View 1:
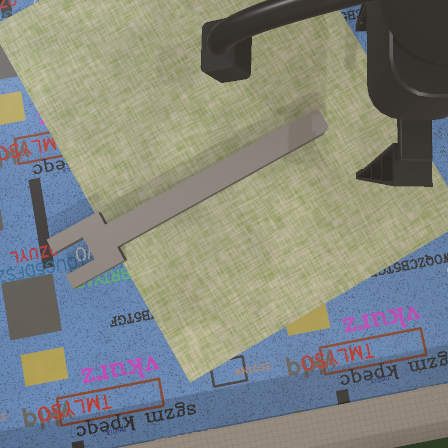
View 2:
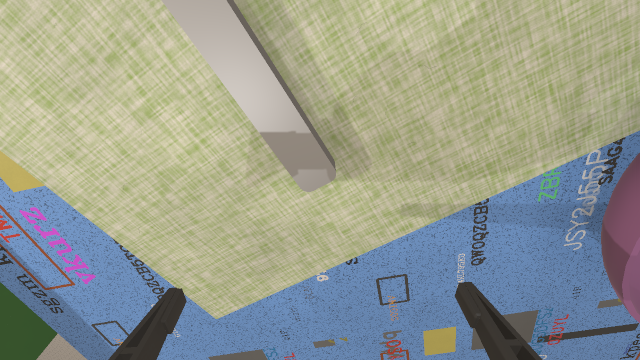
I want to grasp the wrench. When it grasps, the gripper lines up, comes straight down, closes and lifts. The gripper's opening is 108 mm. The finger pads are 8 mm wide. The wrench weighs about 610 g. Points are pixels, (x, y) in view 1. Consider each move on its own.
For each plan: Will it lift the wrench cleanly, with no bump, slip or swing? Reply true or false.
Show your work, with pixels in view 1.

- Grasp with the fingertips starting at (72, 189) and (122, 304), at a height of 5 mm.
Way in: clear.
The fingers overlap it by 7 mm from their tips.
Width at the pads: 47 mm
Once gripped, the pads press on it about 5° from head-on.
Weight: about 610 g
Center of mass: (181, 198), 83 mm horizontally from the middle of where it's gripped
That's more twist than the pads can resist.
Answer: false

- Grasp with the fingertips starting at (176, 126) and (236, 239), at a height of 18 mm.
Way in: clear.
Between the pads: nothing. They close 5 mm short of it.
Answer: false

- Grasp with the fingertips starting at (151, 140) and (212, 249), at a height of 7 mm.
Way in: clear.
The fingers overlap it by 6 mm from their tips.
Width at the pads: 20 mm
Once gripped, the pads press on it head-on.
Weight: about 610 g
Center of mass: (181, 198), 2 mm horizontally from the middle of where it's gripped
The pads can hold that.
Answer: true

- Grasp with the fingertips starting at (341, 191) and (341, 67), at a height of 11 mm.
Way in: clear.
Between the pads: nothing. They close 8 mm to the side of it.
Answer: false

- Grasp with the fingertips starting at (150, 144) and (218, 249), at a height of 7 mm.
Way in: clear.
The fingers overlap it by 6 mm from their tips.
Width at the pads: 21 mm
Once gripped, the pads press on it head-on.
Weight: about 610 g
Center of mass: (181, 198), 3 mm horizontally from the middle of where it's gripped
The pads can hold that.
Answer: true

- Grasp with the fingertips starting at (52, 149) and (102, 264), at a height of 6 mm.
Way in: a finger hits the wrench at (98, 265).
Answer: false
